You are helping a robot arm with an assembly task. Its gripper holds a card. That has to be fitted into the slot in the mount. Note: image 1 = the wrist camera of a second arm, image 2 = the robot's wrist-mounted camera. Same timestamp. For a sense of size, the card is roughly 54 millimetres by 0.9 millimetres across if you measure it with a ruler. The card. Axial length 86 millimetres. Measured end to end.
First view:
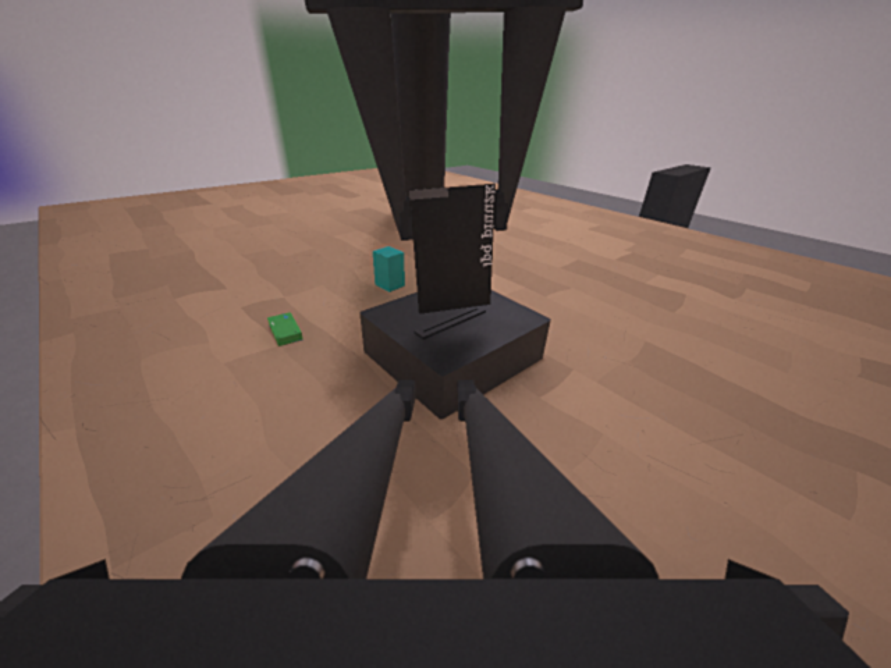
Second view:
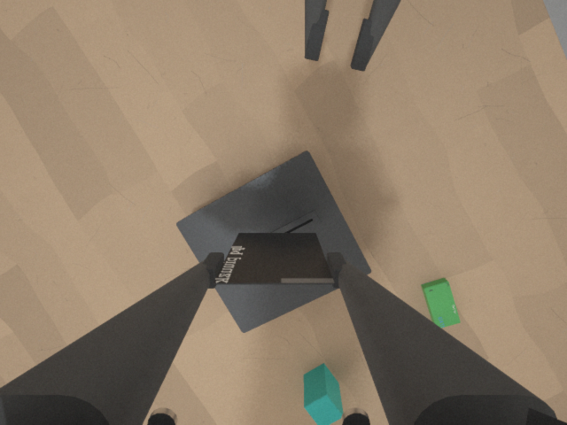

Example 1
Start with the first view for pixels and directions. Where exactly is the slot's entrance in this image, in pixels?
[451, 319]
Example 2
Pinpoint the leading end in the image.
[455, 309]
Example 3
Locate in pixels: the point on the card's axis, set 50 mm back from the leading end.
[454, 243]
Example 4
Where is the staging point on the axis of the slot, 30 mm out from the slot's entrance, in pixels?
[453, 283]
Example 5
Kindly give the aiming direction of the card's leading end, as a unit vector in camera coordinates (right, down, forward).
[0.03, 0.83, 0.55]
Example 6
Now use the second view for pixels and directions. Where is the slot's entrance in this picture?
[279, 236]
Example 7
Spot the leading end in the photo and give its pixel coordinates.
[277, 233]
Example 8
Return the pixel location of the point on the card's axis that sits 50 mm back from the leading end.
[275, 257]
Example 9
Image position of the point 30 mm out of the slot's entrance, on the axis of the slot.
[276, 248]
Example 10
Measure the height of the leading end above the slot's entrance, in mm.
12.3 mm
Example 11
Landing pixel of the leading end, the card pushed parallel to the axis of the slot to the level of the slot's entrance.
[278, 229]
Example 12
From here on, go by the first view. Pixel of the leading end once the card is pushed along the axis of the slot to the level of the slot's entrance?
[454, 323]
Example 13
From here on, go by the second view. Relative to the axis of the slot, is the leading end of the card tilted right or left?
Left
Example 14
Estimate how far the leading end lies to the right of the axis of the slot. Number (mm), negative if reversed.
-2.2
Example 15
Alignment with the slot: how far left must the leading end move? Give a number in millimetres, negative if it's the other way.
-2.2
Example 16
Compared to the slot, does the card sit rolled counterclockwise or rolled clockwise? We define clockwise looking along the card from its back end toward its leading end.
Clockwise
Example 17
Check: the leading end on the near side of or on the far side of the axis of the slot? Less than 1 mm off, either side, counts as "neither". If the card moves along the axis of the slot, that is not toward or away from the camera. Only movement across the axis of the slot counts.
Near side
